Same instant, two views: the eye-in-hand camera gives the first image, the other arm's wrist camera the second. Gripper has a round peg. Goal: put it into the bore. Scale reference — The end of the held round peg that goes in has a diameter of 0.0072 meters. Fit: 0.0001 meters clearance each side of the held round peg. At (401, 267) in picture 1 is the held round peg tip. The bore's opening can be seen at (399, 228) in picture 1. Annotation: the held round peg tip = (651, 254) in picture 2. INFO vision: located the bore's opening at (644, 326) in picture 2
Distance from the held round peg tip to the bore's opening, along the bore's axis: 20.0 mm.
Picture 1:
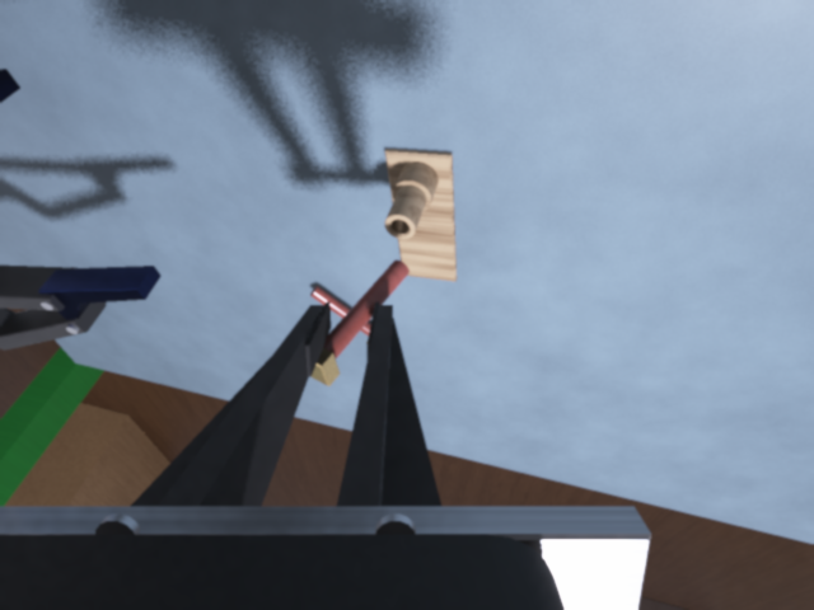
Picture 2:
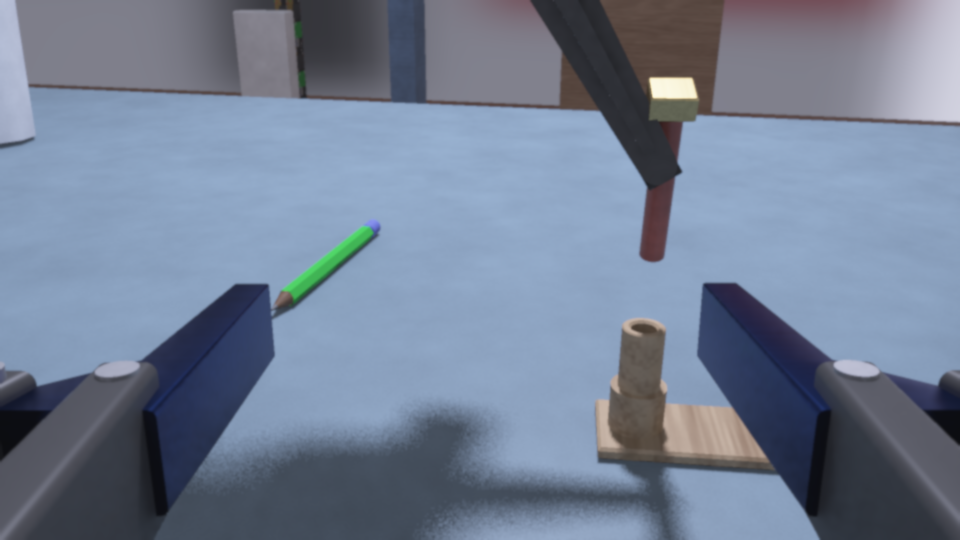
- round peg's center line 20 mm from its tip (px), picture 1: (369, 303)
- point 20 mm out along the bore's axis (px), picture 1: (385, 263)
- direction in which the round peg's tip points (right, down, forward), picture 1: [0.54, -0.66, 0.52]
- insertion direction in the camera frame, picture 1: [0.25, -0.75, 0.61]
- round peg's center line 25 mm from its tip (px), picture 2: (661, 180)
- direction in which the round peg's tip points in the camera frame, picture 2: [0.04, 0.77, 0.64]
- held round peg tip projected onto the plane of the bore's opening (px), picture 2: (645, 318)
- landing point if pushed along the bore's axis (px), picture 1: (414, 231)
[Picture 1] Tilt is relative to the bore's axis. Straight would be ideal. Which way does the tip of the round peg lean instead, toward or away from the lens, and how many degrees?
Toward the lens, 6°
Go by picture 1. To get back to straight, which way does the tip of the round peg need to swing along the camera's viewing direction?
Away from the camera
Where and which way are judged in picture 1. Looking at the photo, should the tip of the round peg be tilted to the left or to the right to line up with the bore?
To the left.
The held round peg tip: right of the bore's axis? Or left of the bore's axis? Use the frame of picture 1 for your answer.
right
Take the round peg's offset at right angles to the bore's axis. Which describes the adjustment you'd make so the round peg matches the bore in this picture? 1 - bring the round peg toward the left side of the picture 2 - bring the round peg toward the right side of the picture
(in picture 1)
1
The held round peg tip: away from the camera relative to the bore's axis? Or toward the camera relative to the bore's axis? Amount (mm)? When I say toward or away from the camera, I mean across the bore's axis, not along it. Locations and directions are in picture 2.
away, 6.0 mm
